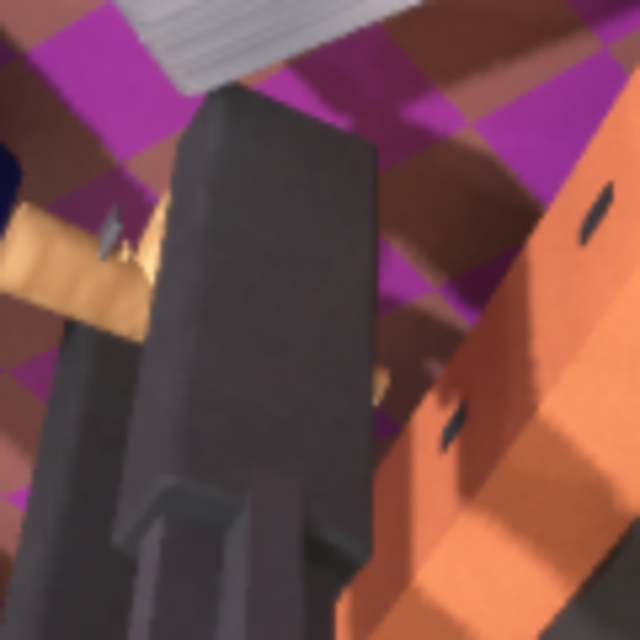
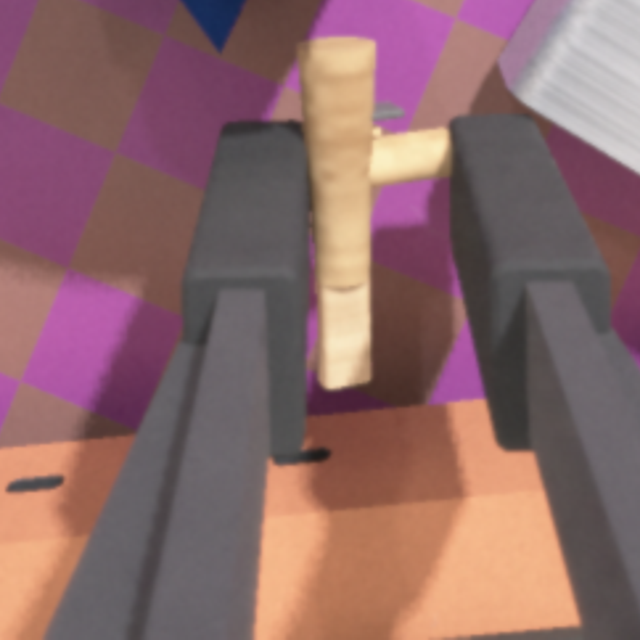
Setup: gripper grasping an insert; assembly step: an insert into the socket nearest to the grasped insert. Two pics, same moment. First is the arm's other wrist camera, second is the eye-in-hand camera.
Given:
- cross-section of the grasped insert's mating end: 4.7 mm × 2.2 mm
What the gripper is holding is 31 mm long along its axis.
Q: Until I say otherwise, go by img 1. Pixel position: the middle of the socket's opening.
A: (453, 426)
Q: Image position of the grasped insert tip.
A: (376, 396)
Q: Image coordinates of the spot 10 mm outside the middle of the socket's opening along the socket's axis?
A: (342, 391)
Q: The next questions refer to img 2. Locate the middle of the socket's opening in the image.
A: (301, 456)
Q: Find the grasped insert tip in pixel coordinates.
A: (345, 380)
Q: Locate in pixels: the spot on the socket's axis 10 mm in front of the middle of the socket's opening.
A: (288, 356)
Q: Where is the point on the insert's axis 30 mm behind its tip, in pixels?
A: (336, 60)
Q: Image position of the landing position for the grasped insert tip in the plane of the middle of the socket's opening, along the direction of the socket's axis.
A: (357, 475)
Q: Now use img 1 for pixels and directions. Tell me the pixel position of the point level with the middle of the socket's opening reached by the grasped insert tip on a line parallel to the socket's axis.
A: (481, 429)
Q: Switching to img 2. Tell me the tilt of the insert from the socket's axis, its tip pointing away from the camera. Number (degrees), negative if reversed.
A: 2
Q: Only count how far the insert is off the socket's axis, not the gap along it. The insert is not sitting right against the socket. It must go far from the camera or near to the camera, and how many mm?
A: Far from the camera, by 5.4 mm.
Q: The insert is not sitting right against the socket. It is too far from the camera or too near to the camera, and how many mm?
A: Too near to the camera, by 5.4 mm.
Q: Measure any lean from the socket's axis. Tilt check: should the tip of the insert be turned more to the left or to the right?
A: right
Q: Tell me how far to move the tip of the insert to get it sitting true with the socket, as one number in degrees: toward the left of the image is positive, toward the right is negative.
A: -5°
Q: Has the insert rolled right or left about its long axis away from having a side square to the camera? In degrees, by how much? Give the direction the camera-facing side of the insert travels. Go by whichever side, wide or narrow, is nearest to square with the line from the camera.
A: right, 21°
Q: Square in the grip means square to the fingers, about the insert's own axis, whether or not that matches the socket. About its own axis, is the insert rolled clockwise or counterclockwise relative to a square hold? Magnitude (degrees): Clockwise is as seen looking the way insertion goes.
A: counterclockwise, 21°
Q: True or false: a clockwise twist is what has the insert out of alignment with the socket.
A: False
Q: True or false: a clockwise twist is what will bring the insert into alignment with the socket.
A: True
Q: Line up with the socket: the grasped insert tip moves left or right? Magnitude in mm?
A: left, 5.0 mm
